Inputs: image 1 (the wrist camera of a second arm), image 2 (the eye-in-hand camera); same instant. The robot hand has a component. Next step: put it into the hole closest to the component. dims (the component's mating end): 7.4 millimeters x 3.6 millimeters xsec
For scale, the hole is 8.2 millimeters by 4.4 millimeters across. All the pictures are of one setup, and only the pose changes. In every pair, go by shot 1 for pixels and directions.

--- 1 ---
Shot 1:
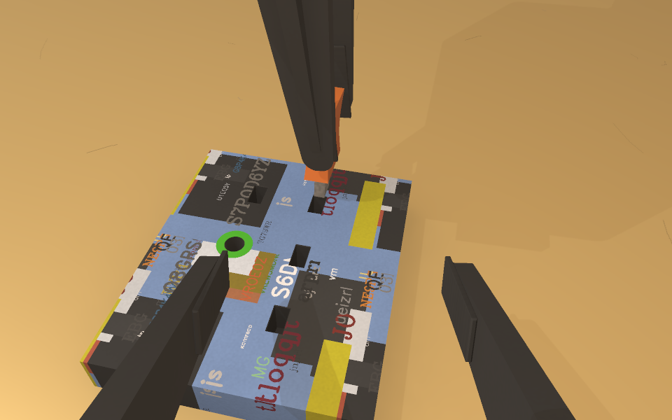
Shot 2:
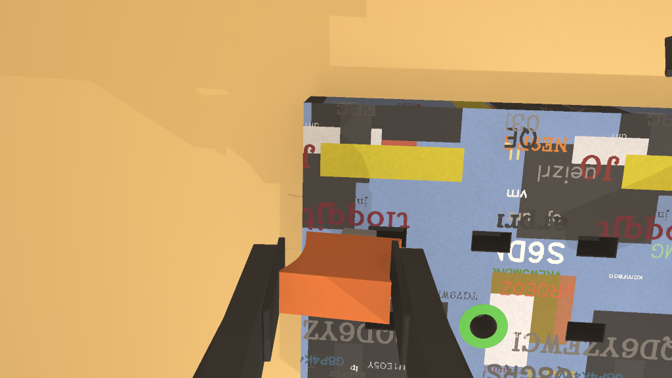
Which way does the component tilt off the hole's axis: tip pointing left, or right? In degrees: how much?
left, 1.6°
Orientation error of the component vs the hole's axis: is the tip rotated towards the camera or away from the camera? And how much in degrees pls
towards, 5.6°
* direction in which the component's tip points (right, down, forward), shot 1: [-0.05, 0.78, 0.63]

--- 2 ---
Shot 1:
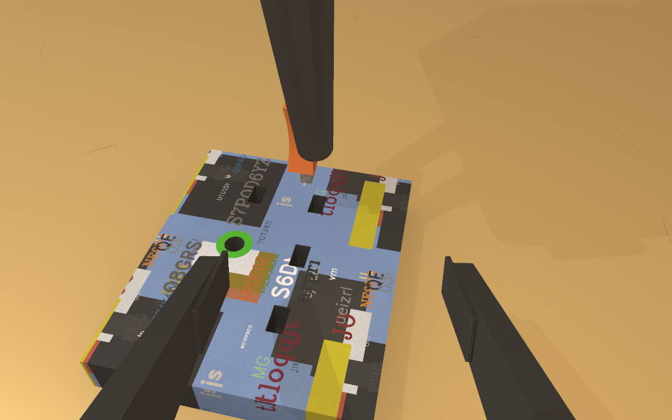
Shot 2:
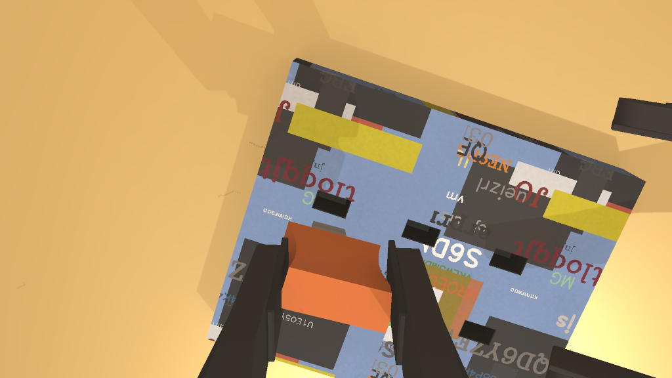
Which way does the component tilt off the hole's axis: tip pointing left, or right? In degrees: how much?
right, 0.8°
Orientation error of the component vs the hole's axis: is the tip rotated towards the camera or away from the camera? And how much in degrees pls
away, 5.2°
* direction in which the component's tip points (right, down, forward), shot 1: [-0.02, 0.65, 0.76]
